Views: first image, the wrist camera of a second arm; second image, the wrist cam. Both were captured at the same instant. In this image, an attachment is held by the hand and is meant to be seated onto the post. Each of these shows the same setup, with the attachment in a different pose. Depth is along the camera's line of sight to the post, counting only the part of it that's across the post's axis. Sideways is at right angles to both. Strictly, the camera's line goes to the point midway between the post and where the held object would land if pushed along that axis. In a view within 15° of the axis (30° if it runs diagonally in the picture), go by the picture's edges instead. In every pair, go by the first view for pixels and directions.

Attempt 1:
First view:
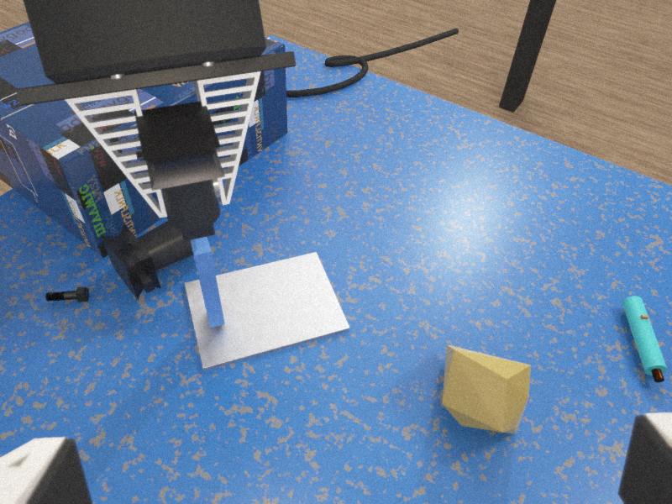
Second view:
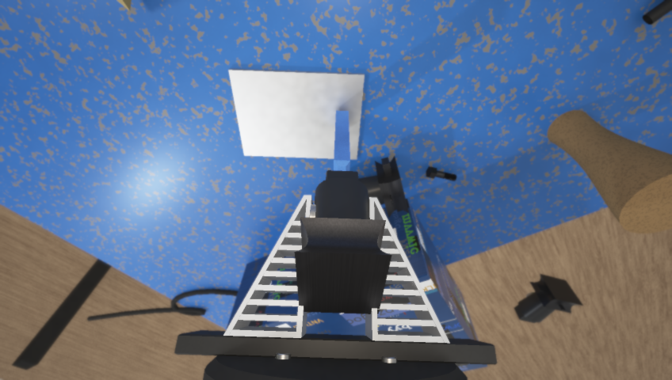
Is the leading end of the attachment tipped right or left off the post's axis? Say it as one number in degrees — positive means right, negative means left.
0.0
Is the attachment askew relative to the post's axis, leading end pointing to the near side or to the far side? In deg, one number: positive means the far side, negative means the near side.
0.0
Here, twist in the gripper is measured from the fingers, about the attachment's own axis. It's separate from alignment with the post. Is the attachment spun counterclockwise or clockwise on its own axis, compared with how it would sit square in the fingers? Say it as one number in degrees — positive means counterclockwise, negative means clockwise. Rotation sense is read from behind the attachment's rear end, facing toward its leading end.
0.0
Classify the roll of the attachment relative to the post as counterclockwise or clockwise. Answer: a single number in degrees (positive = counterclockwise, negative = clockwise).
0.0
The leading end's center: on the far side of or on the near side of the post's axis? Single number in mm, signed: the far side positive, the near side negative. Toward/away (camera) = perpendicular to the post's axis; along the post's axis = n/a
0
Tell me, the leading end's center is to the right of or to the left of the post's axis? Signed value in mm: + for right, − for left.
0
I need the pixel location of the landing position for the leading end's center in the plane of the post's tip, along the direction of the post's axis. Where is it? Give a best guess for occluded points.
(199, 240)

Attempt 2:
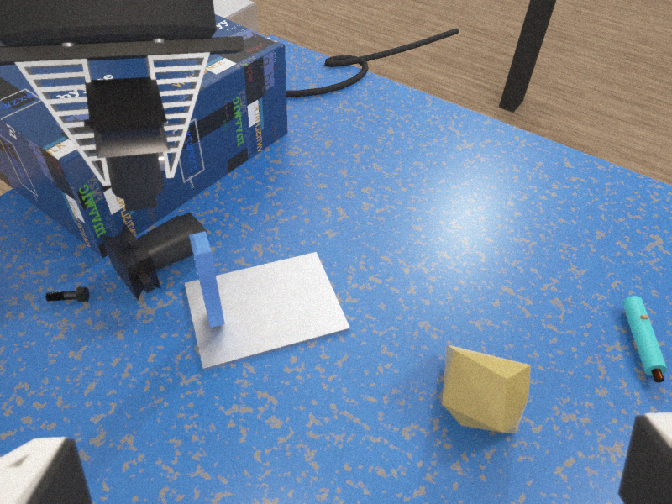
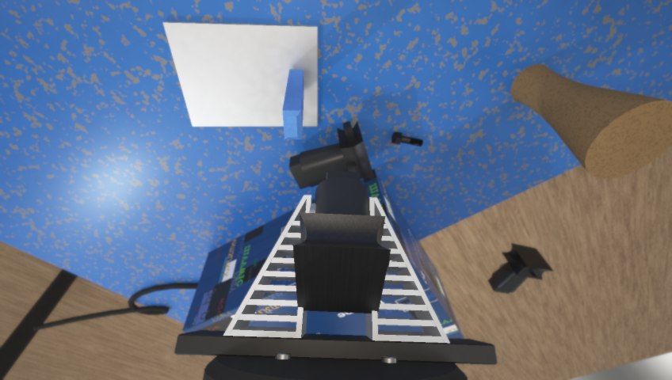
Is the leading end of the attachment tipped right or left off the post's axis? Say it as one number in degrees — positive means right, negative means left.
-5.7
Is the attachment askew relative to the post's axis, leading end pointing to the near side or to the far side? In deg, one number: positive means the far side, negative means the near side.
+2.8
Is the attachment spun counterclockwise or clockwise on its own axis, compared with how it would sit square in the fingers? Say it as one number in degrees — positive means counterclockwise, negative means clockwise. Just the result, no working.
+0.1
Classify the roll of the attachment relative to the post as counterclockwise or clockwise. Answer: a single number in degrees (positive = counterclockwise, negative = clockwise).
+0.3
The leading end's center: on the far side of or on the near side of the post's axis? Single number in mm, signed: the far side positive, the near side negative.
+24
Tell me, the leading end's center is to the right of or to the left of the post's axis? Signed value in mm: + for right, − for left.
-21
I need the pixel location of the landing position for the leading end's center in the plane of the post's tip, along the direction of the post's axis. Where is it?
(145, 215)

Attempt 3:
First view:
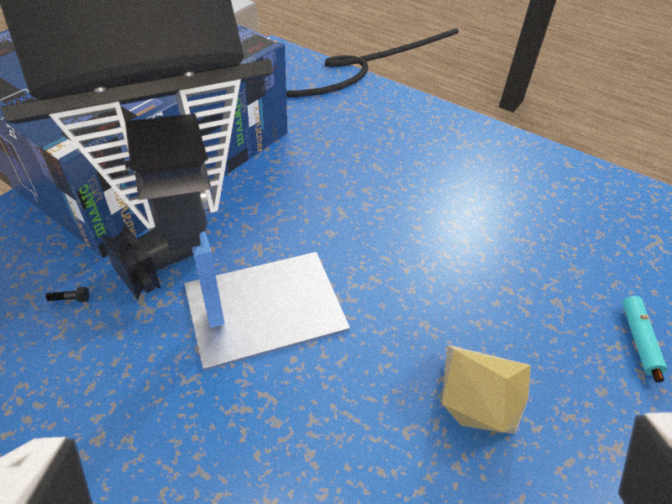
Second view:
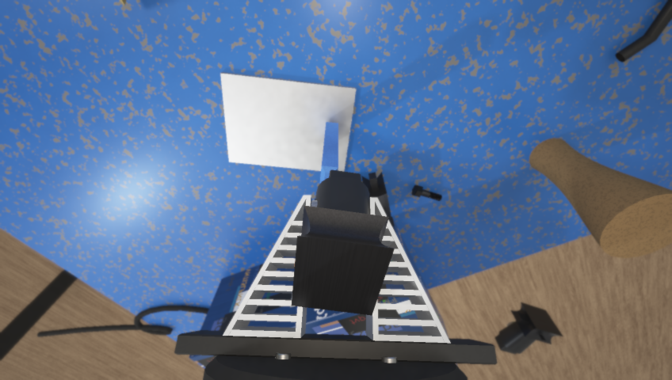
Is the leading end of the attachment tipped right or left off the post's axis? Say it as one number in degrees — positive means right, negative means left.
-2.0
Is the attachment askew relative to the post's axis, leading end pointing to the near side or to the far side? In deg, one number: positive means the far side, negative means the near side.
-0.5
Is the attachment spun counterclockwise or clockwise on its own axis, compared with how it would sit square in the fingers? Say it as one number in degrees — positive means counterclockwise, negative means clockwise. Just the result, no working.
-5.8
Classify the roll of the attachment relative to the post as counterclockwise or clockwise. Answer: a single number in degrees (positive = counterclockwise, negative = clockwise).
-1.5
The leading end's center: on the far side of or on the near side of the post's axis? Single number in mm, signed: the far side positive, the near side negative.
0
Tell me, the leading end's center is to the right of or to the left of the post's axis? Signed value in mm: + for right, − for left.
-7
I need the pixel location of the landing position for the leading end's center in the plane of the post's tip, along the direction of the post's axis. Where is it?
(184, 243)
